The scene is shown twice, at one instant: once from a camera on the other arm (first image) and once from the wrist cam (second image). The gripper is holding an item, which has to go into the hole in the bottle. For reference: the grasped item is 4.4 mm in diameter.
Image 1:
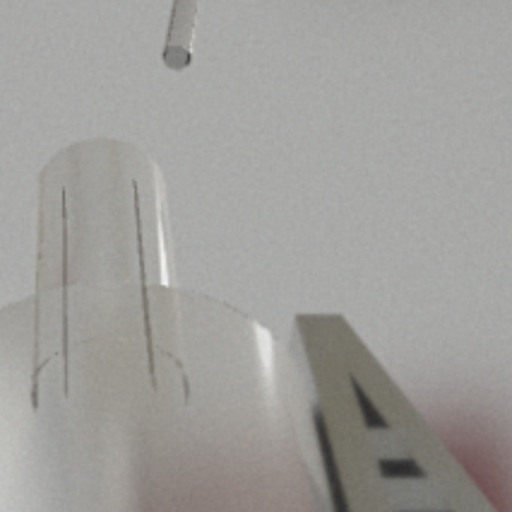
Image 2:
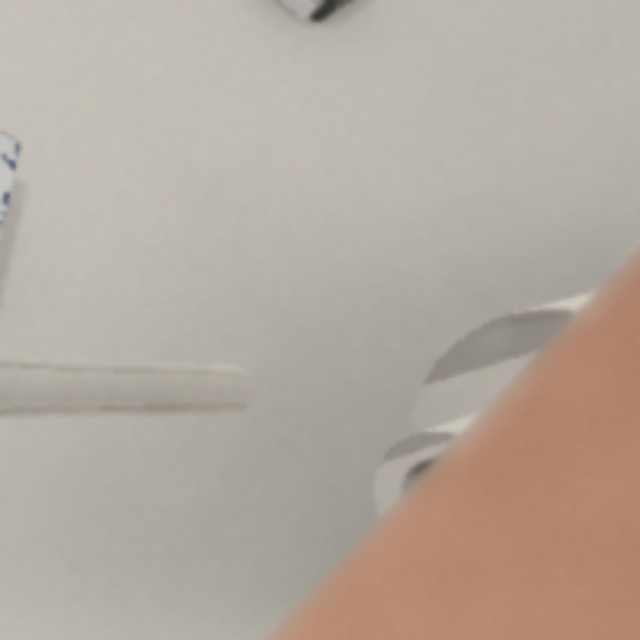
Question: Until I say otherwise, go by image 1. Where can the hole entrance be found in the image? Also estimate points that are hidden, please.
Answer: [100, 192]

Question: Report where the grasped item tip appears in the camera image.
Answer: [176, 57]

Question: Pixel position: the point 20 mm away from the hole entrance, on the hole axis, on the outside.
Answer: [95, 96]

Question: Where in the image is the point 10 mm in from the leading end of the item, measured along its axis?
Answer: [182, 26]

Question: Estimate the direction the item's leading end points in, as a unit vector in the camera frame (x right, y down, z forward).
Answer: [-0.17, 0.63, -0.75]

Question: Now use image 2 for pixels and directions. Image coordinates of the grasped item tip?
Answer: [229, 389]

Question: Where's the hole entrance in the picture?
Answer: [439, 495]

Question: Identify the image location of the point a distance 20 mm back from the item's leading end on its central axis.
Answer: [146, 389]

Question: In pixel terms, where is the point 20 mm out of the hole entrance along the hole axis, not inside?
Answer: [363, 526]

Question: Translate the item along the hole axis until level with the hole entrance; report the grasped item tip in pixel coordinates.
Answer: [447, 332]

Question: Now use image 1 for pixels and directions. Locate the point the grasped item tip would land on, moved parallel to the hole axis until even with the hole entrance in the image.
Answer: [211, 276]

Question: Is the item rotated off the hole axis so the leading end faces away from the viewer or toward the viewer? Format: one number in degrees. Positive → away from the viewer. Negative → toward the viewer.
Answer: -2

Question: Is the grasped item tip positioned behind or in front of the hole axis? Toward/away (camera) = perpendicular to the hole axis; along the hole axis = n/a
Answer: Behind

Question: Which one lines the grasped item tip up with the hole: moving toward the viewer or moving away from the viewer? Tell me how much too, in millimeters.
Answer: 13.6 mm toward

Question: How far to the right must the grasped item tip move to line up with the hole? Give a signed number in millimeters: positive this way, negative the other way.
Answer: -11.4

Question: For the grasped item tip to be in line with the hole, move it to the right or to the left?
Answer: Left

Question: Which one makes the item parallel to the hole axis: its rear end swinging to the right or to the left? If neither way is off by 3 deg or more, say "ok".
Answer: Left

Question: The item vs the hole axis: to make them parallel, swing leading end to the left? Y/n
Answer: No
